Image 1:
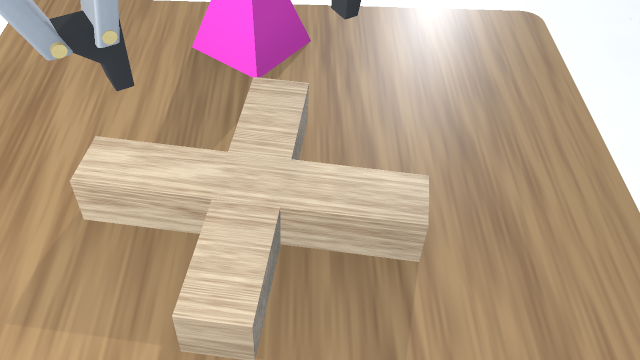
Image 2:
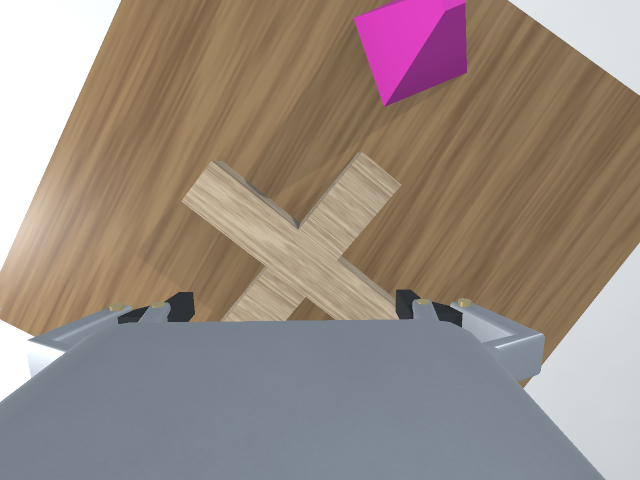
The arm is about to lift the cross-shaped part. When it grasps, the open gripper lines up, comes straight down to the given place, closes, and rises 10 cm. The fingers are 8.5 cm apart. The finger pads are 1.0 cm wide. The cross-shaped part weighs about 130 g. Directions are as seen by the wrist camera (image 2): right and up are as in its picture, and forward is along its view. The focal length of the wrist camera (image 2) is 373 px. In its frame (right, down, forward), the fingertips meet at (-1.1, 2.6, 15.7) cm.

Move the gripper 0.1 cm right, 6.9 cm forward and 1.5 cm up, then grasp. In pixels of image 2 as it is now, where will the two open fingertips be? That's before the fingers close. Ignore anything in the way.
(234, 259) and (374, 257)

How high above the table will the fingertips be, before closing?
2.4 cm

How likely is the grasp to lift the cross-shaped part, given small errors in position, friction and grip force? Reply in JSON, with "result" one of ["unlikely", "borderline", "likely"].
{"result": "borderline"}
